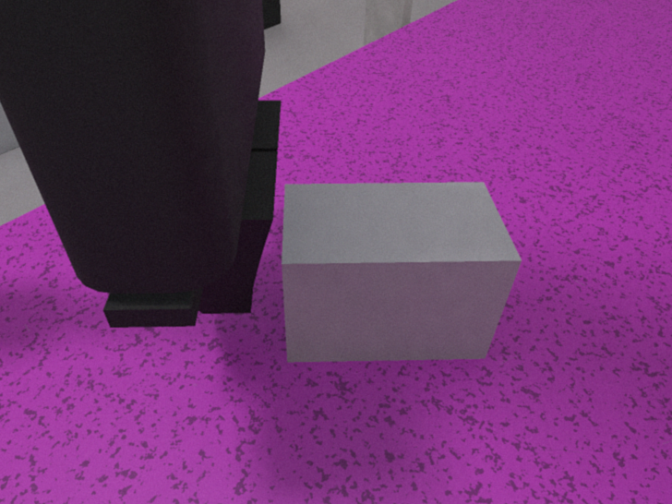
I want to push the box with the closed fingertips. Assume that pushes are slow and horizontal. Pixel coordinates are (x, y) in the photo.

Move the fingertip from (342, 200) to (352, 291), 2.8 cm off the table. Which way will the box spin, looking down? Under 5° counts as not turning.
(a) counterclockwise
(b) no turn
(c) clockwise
a
